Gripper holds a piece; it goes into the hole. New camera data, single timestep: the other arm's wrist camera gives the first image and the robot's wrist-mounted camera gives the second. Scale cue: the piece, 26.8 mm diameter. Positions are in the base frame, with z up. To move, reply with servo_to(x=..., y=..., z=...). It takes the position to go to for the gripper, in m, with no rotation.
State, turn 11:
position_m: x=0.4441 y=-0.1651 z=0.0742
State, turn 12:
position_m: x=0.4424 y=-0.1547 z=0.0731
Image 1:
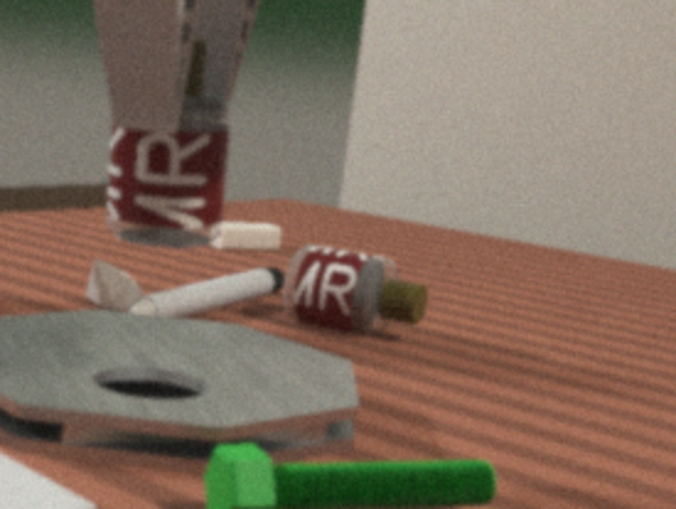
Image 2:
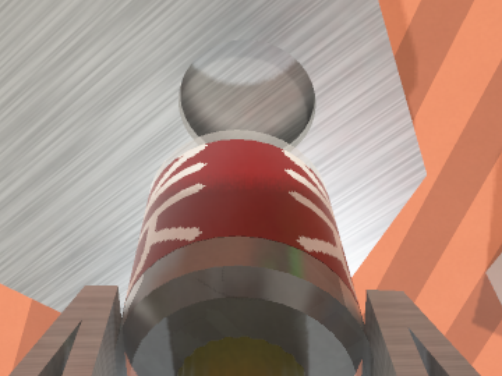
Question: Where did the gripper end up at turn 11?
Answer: x=0.4441 y=-0.1651 z=0.0742
